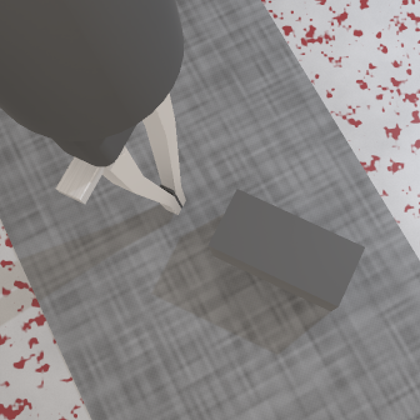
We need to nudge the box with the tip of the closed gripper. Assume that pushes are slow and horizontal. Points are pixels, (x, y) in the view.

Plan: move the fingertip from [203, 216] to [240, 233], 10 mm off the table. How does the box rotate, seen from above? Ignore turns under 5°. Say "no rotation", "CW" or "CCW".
no rotation
